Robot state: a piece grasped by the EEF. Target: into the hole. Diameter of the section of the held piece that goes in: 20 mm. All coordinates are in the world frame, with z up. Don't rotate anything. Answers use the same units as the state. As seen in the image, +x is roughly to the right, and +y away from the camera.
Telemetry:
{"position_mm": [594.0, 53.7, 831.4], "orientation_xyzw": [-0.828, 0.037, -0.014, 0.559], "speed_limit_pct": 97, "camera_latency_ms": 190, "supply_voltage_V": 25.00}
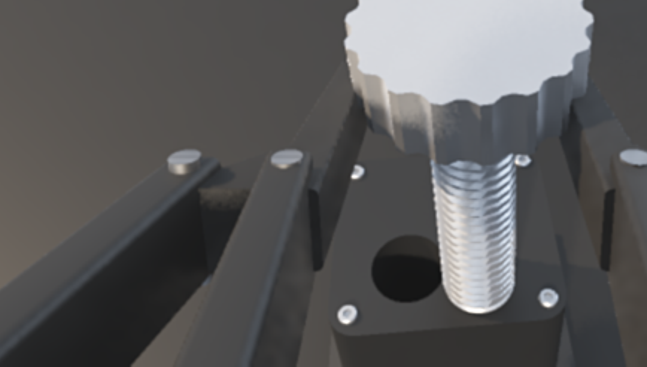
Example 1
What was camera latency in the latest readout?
190 ms

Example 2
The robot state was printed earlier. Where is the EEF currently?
[594.0, 53.7, 831.4]
